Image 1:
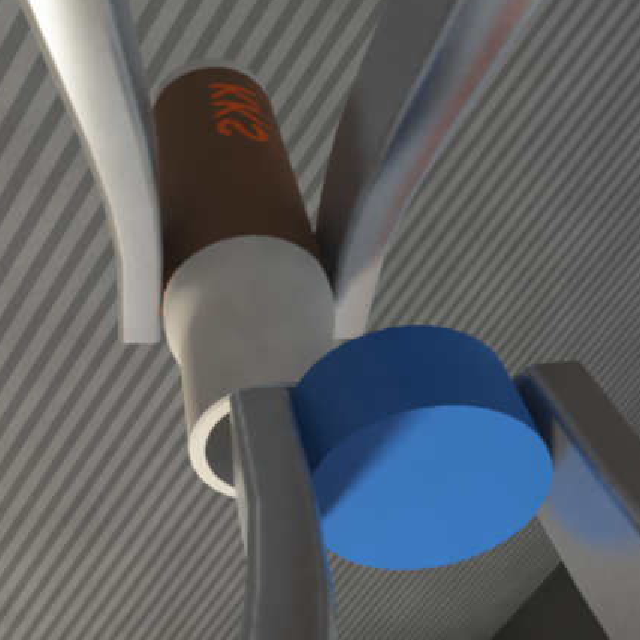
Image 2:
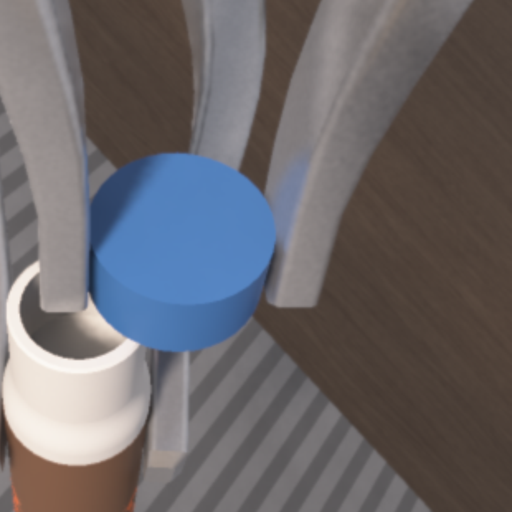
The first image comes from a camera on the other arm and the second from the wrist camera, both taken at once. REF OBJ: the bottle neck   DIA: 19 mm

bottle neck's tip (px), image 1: (275, 447)
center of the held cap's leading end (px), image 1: (395, 408)
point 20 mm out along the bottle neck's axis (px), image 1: (307, 608)
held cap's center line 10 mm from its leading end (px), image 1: (422, 481)
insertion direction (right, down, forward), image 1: [-0.01, -0.58, 0.81]
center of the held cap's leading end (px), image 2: (173, 276)
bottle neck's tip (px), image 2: (78, 307)
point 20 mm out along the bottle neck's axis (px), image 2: (80, 215)
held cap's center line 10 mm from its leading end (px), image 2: (180, 232)
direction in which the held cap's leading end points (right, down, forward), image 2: [-0.04, 0.58, 0.81]
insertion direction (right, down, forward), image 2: [-0.04, 0.58, 0.81]
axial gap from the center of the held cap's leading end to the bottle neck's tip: 0.2 mm
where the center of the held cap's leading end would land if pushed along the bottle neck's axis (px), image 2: (173, 276)
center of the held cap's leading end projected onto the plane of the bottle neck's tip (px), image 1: (395, 407)
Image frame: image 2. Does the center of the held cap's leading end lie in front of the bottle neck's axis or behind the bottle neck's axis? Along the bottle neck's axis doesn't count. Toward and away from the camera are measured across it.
behind
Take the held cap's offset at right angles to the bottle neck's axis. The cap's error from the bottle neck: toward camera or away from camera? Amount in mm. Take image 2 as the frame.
Away from camera, 6.2 mm.
